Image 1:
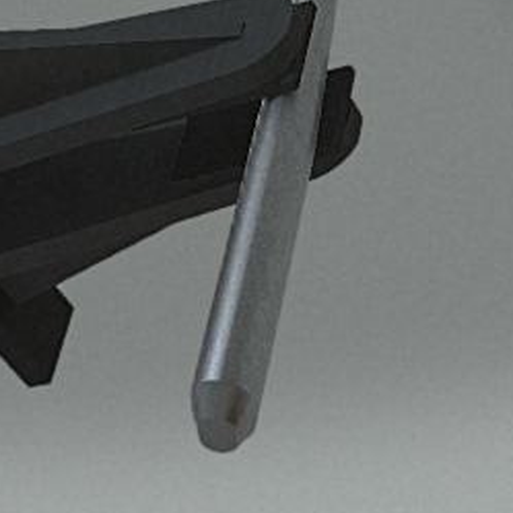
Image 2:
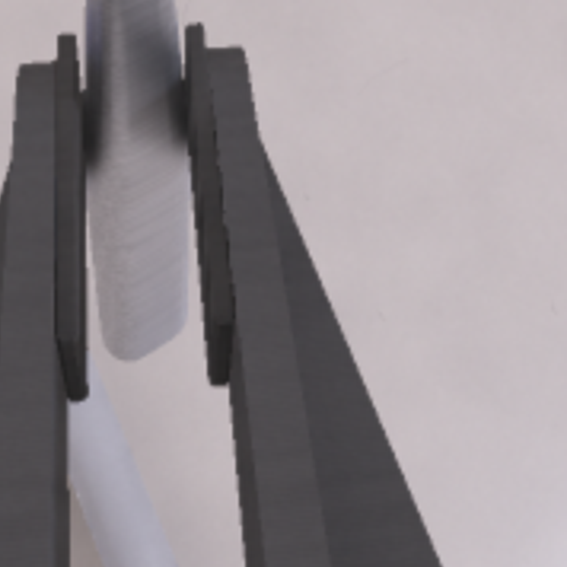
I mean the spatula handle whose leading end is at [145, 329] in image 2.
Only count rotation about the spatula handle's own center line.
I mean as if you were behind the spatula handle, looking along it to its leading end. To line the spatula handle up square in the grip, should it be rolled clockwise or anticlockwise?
Clockwise
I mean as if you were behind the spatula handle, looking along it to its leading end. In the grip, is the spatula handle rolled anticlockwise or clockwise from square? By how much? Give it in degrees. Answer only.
24° anticlockwise
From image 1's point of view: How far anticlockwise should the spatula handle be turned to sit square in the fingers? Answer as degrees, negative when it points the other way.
24
